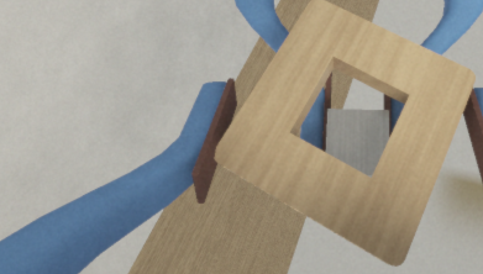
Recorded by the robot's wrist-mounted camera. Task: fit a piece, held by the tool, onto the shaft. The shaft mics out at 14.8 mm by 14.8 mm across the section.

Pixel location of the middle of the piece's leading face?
(350, 121)
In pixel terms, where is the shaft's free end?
(357, 141)
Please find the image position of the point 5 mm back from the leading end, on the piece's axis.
(350, 116)
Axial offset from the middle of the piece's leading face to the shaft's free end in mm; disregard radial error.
Hard to tell when looking along the axis: about 0 to 9 mm. A look from the side would settle it.
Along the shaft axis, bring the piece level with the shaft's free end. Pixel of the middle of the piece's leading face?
(350, 125)
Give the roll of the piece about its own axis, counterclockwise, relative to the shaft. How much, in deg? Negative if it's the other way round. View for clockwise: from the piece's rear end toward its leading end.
-26
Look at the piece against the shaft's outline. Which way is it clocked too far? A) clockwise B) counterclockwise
A
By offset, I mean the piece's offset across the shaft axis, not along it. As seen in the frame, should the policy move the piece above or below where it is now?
Below
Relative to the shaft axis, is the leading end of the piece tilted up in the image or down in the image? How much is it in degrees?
up, 1 deg
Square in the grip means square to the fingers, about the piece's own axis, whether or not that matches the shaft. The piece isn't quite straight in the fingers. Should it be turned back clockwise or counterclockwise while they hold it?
It should be turned back counterclockwise, 26 degrees.
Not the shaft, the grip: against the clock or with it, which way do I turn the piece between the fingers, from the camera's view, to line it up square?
against
